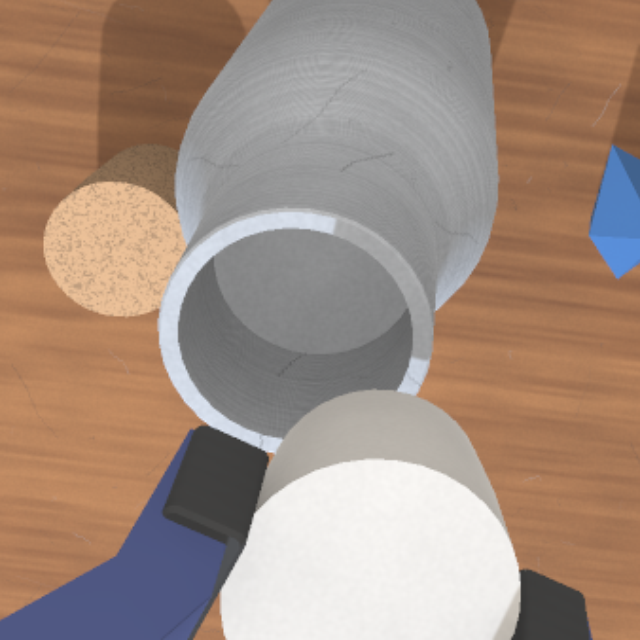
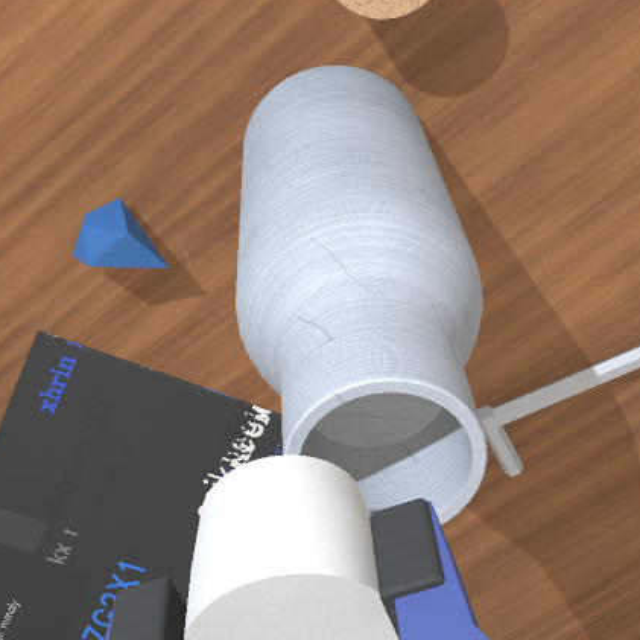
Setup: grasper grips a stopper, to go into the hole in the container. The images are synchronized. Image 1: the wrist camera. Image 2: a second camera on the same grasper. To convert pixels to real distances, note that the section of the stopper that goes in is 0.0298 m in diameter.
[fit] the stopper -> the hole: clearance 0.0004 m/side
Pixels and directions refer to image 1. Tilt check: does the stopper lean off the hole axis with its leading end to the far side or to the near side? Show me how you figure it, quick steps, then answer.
If it were straight, the stopper would be seen about 35° from end-on
It's seen about 28° from end-on
Its back end leans 35 - 28 = 7° to the near side, so its leading end points to the far side
Answer: Far side

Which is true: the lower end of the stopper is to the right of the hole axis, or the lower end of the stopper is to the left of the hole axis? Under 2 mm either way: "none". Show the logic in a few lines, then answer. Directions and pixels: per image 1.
Leading end at (375, 491), hole at (295, 336)
Gap along the axis ≈ 12.9 mm
Pushed straight in, it lands at (382, 433)
Its miss has a component of 103.8 px right
Scale that way ≈ 7.58 px/mm
Offset = 103.8 / 7.58 = 13.7 mm
Answer: Right

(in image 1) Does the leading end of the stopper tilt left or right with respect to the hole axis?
Left

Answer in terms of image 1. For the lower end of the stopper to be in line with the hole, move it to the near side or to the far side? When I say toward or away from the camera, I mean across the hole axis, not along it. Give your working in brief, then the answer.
Image 1: leading end at (375, 491), hole at (295, 336)
Image 2: leading end at (283, 513), hole at (385, 464)
Let g be the gap along the axis, d the offset away from image 1's camera, and s the offset to the right in image 1
s ≈ 13.7 mm
In image 1 it looks 15.6 mm out along the axis: 0.48 g + 0.87 d - 0.07 s = 15.6
In image 2 it looks 5.1 mm out along the axis: 0.65 g - 0.68 d + 0.35 s = 5.1
Solving: g = 12.9 mm, d = 11.9 mm
Answer: Near side
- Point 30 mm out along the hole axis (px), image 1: (257, 470)
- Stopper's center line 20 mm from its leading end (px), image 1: (372, 581)
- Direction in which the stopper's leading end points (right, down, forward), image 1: [-0.09, -0.15, 0.98]
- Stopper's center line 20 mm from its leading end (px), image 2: (292, 624)
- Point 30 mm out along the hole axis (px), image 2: (408, 601)
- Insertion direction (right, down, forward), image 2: [-0.03, -0.41, 0.91]
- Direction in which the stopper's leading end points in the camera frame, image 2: [-0.08, -0.52, 0.85]
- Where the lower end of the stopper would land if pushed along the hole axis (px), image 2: (282, 460)
